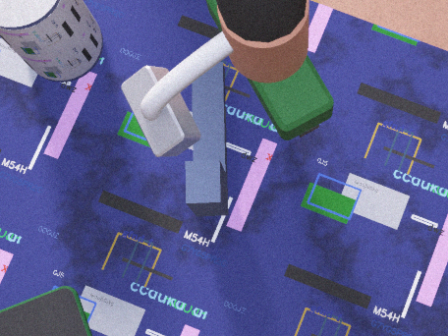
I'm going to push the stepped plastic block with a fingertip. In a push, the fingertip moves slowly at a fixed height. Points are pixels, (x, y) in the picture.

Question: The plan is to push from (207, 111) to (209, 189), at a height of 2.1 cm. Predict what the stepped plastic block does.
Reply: It slides along with almost no turn.

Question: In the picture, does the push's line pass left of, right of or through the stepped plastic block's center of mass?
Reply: Through it

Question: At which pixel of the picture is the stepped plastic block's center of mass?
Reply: (208, 157)

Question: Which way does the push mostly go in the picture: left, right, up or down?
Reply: down
